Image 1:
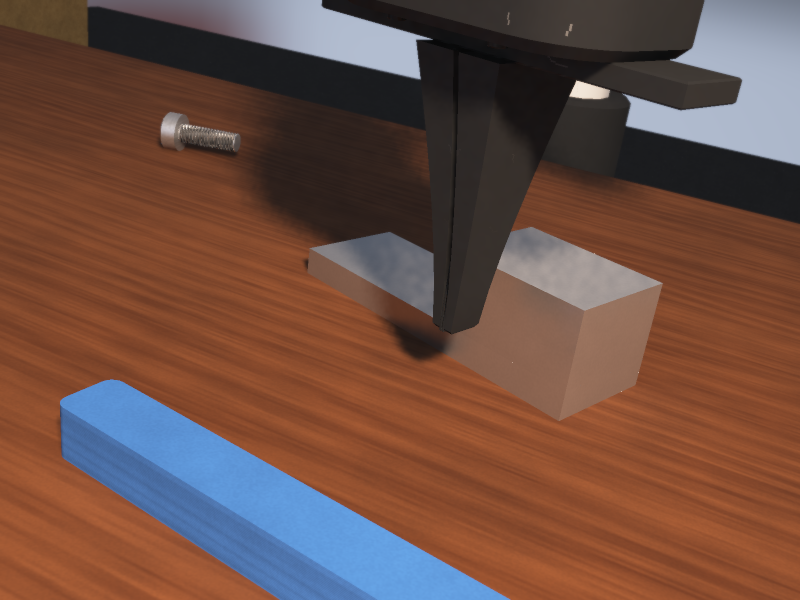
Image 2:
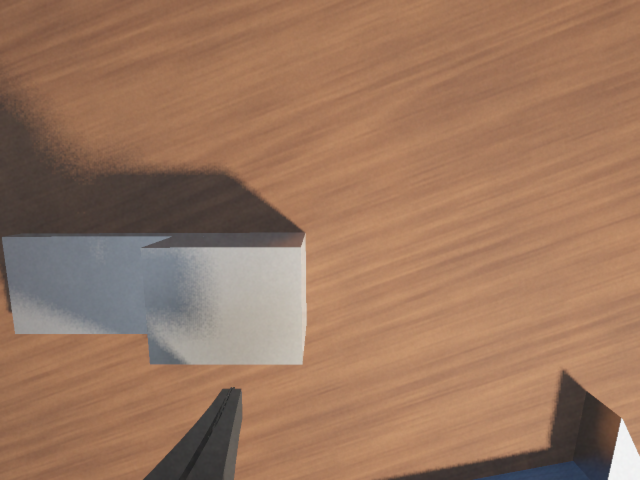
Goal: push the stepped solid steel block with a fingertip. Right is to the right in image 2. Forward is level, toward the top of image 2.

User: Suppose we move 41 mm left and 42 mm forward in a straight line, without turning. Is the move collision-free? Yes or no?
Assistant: No
